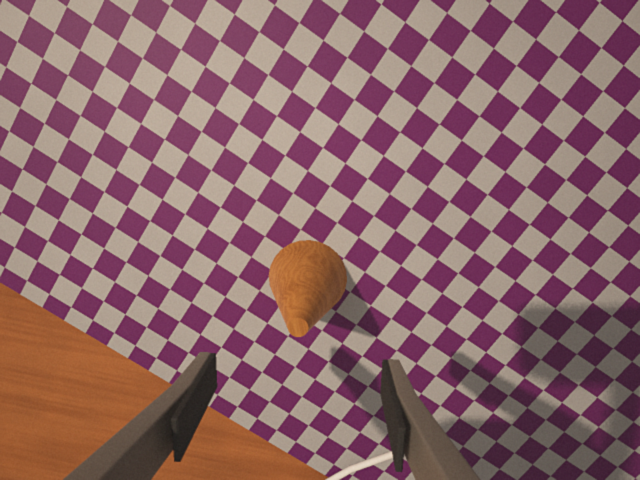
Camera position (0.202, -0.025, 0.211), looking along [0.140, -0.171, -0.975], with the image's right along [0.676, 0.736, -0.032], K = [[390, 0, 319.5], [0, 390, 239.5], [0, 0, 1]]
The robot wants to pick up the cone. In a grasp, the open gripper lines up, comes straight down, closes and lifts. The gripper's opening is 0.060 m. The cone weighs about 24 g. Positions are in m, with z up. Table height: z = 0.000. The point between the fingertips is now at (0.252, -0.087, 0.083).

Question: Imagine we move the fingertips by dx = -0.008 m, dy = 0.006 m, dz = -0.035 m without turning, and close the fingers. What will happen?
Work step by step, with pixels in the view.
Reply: Open fingertips: (235, 306) and (369, 311)
Their height above the table: 0.048 m
Way in: clear.
The fingers overlap it by 0.016 m from their tips.
Width at the pads: 0.016 m
Once gripped, the pads press on it about 15° from head-on.
Weight: about 24 g
Center of mass: (305, 290), 0.001 m horizontally from the middle of where it's gripped
The pads can hold that.
Answer: It's held firmly, and lifts cleanly.
